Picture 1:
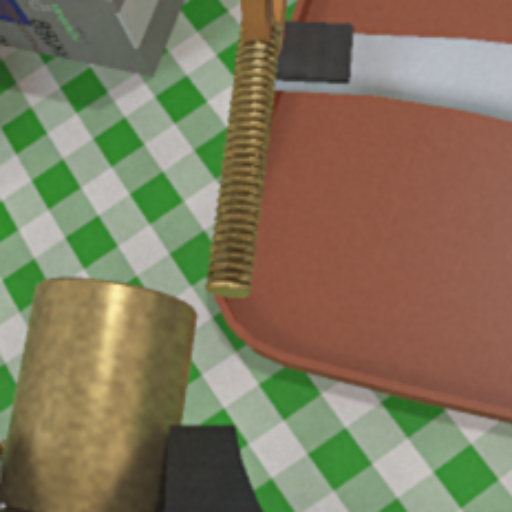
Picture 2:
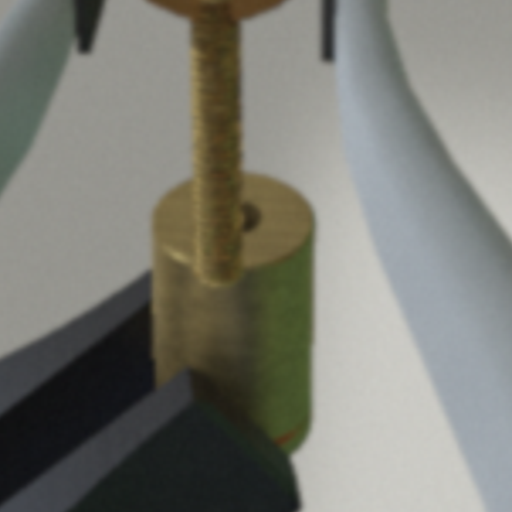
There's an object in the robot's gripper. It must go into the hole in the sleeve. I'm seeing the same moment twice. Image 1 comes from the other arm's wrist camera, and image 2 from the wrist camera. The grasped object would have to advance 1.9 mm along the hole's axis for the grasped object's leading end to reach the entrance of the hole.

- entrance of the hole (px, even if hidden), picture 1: [116, 299]
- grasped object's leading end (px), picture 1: [227, 292]
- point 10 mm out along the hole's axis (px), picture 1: [131, 212]
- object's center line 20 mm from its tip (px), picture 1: [249, 118]
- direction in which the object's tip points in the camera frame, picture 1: [-0.14, 0.88, -0.46]
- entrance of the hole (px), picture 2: [233, 216]
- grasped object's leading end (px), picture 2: [219, 272]
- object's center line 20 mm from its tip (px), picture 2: [216, 99]
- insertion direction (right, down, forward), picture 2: [0.02, 0.88, 0.48]
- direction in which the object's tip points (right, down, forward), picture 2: [0.02, 0.88, 0.47]
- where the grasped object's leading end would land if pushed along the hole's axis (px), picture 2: [219, 288]
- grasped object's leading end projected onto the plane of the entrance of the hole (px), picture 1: [225, 309]

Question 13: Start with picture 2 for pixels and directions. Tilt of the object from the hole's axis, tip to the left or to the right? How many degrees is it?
0°

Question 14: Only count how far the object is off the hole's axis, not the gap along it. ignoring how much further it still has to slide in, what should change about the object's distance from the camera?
make it farther

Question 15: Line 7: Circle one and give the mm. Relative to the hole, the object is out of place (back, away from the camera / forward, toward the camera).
Forward, toward the camera, 12 mm

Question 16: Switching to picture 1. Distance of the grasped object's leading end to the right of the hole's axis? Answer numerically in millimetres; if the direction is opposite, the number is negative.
11

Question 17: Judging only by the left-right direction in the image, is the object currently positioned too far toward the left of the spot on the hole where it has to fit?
No
